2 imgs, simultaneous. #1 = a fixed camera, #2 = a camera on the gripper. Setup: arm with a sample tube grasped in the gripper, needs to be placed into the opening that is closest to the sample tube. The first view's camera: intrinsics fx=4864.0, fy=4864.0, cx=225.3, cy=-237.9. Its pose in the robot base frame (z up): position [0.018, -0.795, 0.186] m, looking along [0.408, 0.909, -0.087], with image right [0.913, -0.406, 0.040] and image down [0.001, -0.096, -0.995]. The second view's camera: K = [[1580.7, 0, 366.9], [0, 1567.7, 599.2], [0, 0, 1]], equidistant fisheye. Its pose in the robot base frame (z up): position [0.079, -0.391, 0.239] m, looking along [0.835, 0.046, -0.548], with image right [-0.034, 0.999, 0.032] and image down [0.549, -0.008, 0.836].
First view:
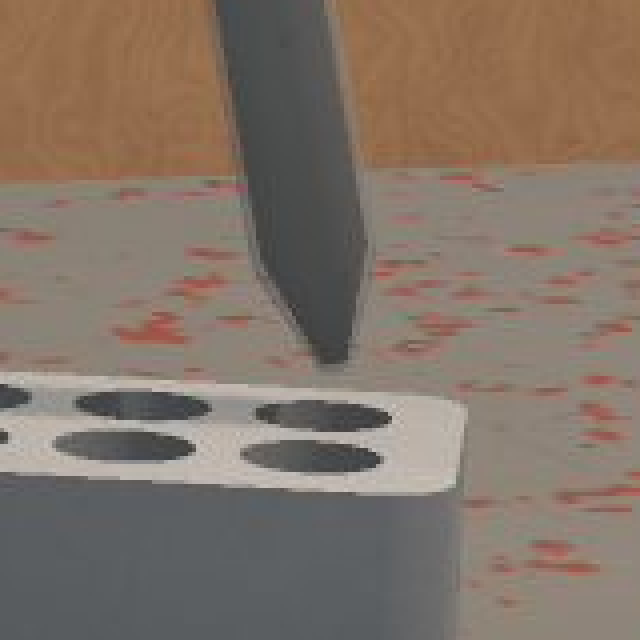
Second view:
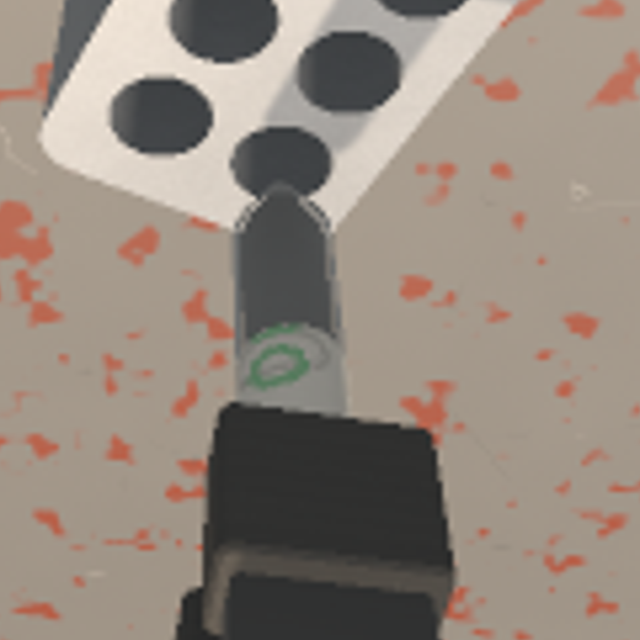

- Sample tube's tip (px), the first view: [335, 369]
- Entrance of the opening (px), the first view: [323, 415]
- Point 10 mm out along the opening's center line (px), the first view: [327, 310]
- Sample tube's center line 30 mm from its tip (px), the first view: [279, 58]
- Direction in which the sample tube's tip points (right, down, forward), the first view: [0.17, 0.97, 0.14]
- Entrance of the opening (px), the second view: [281, 164]
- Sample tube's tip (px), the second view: [279, 192]
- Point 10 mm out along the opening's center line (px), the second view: [281, 217]
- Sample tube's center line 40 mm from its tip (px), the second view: [291, 378]
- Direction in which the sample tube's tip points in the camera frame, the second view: [-0.07, -0.70, 0.71]
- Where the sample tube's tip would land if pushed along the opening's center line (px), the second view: [280, 170]
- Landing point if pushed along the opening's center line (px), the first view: [333, 415]

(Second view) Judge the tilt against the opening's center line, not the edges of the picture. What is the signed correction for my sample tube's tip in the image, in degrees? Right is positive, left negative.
2°

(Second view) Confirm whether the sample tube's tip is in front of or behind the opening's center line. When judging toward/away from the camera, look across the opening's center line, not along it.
Behind

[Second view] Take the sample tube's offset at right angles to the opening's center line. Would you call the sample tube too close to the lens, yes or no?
No

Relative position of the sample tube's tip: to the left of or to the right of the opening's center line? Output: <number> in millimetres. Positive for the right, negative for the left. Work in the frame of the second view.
0

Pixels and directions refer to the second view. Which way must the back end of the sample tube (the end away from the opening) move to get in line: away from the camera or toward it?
Away from the camera

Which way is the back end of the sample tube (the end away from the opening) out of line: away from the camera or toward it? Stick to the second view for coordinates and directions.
Toward it

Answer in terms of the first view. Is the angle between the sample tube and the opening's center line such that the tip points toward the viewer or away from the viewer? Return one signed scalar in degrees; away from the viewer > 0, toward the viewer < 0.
4

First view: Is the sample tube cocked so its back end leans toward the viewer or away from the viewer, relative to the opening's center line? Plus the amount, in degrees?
Toward, 4°
